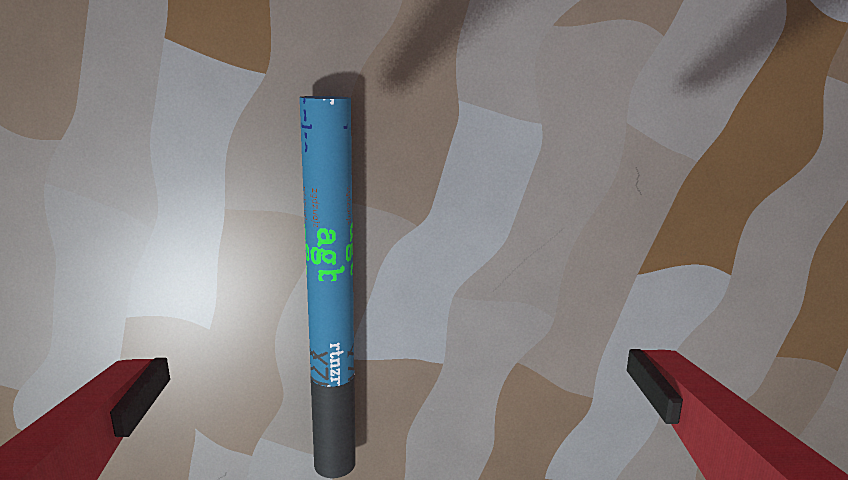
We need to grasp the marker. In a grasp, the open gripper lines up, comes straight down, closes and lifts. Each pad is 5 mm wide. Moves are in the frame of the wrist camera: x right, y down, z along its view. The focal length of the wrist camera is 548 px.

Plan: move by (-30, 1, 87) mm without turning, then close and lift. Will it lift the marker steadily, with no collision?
No
